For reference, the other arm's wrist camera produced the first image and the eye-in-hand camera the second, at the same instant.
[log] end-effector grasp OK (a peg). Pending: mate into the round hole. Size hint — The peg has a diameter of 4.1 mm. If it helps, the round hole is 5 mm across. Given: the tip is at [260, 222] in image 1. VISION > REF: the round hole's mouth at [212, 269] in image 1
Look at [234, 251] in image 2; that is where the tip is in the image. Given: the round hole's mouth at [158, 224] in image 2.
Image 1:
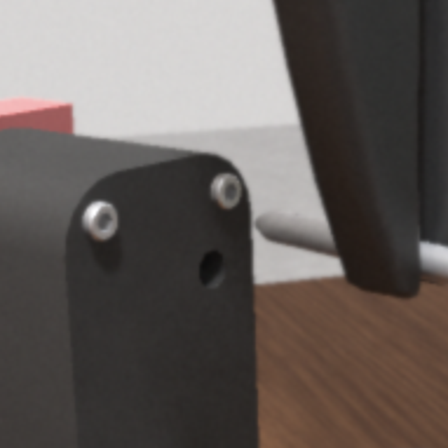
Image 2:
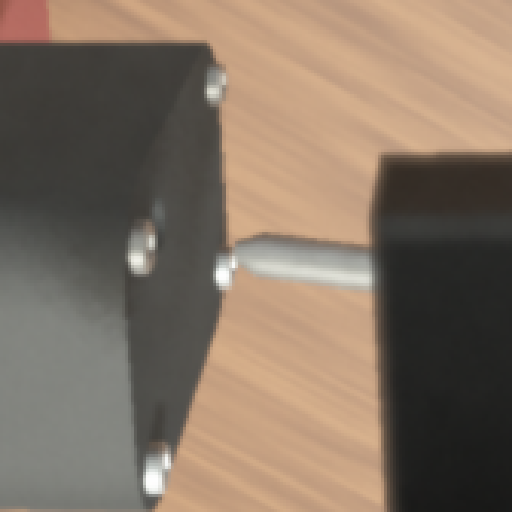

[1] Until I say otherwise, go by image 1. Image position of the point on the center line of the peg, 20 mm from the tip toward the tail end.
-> [369, 248]
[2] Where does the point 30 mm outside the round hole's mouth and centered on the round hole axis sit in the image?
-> [392, 306]
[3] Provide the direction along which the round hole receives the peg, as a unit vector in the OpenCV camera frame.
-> [-0.76, -0.19, 0.63]
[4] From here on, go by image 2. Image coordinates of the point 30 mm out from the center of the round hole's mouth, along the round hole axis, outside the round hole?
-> [482, 227]
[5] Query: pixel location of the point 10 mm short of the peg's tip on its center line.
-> [346, 265]
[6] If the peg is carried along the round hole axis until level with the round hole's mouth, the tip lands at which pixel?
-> [143, 250]
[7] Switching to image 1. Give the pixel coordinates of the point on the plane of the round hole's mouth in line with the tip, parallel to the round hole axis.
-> [214, 214]
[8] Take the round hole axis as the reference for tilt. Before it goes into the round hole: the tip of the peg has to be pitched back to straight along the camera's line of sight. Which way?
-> Toward the lens
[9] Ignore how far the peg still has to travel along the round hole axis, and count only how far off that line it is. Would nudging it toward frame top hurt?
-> Yes
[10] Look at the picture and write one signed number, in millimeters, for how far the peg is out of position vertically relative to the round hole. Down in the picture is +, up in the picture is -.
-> -7.1 mm
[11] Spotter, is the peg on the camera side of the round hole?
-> Yes
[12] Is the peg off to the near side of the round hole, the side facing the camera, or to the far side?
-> near
